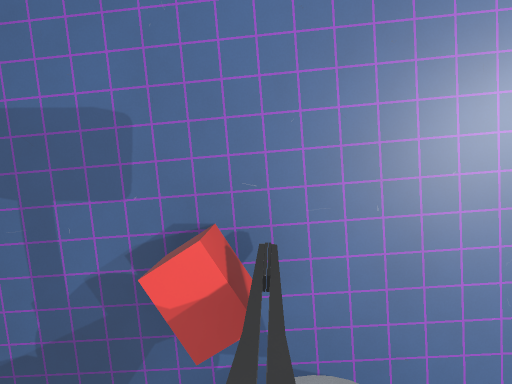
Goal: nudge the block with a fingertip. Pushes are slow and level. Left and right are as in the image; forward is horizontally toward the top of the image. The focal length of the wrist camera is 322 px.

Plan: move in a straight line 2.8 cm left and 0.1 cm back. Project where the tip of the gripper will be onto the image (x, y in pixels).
(203, 251)

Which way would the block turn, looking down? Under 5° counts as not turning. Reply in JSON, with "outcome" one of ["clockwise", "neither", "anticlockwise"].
{"outcome": "anticlockwise"}

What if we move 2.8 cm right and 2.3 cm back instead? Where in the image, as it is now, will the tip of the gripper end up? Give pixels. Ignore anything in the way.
(331, 304)

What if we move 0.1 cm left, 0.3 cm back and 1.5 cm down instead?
(265, 247)
